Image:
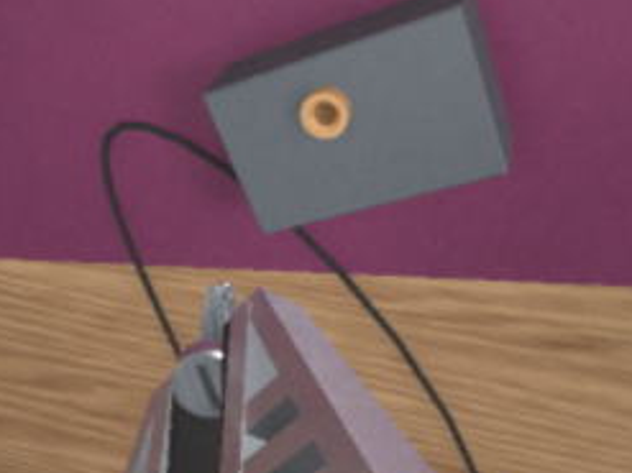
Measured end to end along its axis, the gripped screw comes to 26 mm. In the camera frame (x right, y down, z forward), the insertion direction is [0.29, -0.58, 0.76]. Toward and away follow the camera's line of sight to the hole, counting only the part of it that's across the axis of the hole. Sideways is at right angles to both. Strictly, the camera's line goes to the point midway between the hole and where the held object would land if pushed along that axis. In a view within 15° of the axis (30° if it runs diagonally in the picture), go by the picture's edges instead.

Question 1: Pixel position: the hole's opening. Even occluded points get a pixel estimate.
[323, 116]

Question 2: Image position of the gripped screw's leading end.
[221, 296]

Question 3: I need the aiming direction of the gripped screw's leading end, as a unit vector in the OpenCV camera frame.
[0.04, -0.40, 0.91]

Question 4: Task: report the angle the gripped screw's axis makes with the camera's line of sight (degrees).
21°

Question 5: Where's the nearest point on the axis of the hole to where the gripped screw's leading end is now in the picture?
[203, 337]

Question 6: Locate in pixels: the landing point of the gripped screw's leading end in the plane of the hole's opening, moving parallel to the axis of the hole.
[339, 83]

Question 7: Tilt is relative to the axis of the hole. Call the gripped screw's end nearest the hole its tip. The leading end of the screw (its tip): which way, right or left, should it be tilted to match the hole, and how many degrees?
Right, 7°

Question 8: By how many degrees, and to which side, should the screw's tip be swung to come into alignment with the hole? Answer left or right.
7 degrees, right

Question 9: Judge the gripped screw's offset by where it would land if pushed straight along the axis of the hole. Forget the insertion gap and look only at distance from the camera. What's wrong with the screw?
Too close to the camera.

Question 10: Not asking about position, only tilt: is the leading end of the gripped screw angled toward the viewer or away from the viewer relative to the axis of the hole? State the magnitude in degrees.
Away, 18°

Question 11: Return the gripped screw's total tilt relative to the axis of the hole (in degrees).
20°
